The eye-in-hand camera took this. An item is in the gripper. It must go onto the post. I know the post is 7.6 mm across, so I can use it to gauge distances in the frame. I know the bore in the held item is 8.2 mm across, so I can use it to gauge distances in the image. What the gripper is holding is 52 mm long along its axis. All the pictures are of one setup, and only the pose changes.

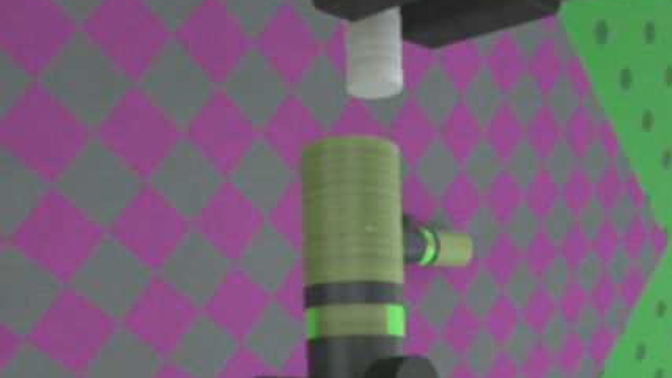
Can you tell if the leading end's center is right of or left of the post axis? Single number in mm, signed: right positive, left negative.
-3.8
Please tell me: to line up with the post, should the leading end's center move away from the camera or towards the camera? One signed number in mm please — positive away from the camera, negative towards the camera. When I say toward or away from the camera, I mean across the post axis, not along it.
3.5
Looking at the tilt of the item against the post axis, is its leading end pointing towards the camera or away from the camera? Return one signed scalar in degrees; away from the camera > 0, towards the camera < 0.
3
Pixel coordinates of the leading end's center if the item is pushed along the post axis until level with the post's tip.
(346, 80)
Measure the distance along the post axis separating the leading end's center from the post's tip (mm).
9.3 mm

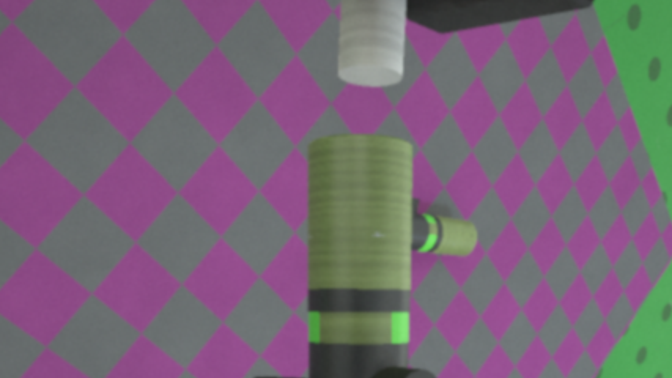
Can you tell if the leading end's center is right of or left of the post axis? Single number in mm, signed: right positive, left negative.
-0.8
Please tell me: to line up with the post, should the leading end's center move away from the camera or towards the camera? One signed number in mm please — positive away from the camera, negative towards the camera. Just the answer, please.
-6.6
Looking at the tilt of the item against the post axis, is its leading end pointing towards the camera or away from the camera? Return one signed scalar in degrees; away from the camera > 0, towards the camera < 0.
-1
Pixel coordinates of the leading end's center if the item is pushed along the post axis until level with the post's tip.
(362, 92)
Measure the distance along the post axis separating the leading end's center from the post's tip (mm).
6.5 mm

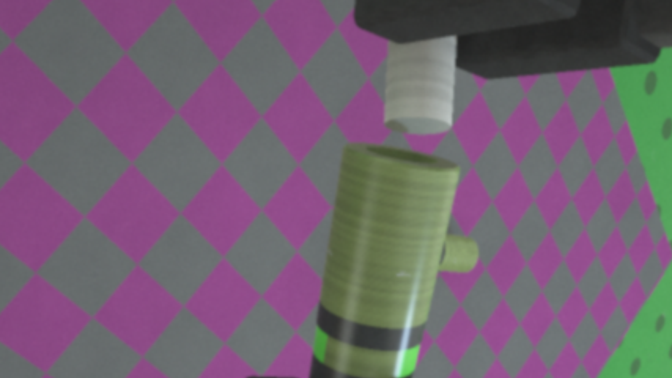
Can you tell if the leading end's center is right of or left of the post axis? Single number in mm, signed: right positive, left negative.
-1.6
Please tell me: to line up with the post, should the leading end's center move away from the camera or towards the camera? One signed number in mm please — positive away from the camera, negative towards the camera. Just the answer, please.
0.9
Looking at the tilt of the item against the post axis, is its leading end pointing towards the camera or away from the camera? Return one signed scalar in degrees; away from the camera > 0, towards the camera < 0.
-19
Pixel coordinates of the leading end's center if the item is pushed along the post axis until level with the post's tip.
(403, 123)
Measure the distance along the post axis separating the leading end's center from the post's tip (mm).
3.5 mm

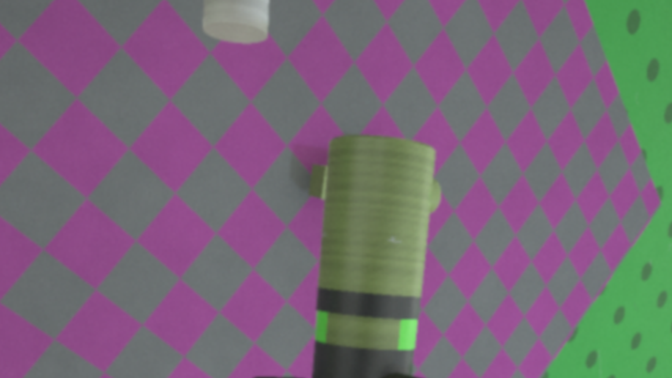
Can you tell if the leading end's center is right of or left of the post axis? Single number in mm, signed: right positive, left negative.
18.5
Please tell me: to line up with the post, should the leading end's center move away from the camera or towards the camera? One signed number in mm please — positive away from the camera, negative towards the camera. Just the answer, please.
-1.0
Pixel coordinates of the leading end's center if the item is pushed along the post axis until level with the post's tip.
(387, 48)
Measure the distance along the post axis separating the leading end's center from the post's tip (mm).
11.6 mm

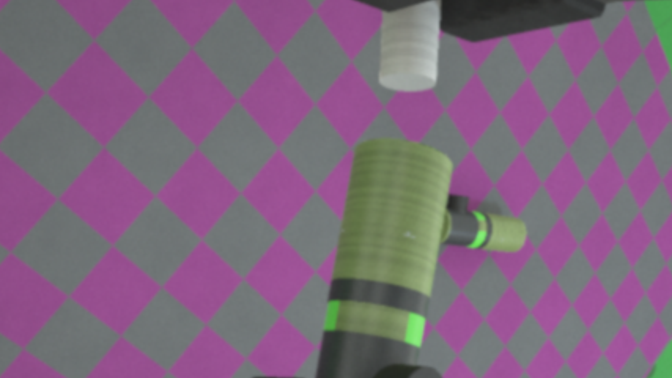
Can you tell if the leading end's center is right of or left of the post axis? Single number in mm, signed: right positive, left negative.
0.0
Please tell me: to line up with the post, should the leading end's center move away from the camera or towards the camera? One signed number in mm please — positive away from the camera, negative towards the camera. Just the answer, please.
0.0
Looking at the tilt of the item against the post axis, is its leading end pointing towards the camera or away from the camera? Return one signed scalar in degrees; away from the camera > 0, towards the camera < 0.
8
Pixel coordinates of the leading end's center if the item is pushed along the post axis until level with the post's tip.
(407, 82)
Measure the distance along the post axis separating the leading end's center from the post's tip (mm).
9.8 mm

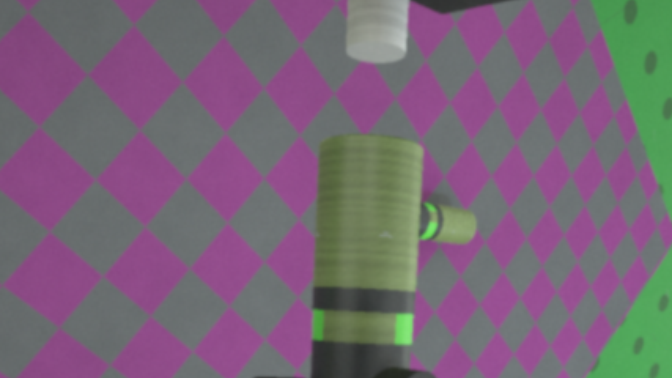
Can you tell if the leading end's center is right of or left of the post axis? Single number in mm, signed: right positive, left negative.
0.0
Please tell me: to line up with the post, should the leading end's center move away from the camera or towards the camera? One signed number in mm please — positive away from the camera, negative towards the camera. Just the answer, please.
0.0
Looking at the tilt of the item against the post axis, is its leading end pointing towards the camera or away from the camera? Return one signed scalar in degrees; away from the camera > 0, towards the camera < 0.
0
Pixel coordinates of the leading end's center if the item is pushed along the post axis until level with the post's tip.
(375, 52)
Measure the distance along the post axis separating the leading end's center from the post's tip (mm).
11.6 mm

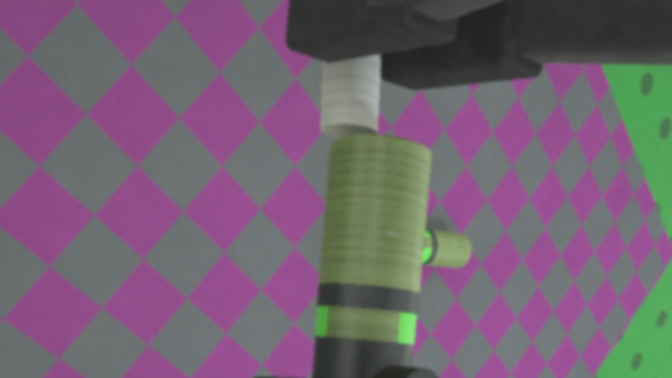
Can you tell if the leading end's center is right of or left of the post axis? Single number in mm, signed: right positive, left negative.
4.3
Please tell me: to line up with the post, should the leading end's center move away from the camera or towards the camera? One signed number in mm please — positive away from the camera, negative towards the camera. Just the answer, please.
1.9
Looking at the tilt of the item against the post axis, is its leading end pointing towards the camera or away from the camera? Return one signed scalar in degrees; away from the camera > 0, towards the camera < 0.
3
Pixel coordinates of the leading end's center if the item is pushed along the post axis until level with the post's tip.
(381, 129)
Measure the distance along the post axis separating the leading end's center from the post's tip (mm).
2.5 mm

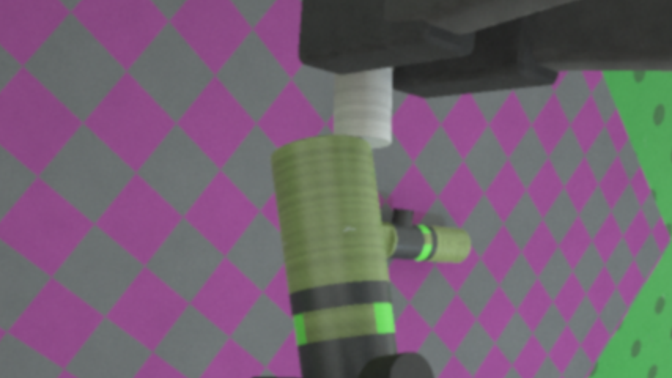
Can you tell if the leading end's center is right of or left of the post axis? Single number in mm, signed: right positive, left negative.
-5.5
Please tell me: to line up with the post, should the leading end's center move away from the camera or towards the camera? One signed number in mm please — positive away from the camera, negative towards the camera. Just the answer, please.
0.0
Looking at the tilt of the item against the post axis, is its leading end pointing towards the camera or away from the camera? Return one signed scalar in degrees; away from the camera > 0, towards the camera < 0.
5
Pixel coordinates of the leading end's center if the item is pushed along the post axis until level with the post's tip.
(320, 141)
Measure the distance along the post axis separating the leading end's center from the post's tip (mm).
1.3 mm
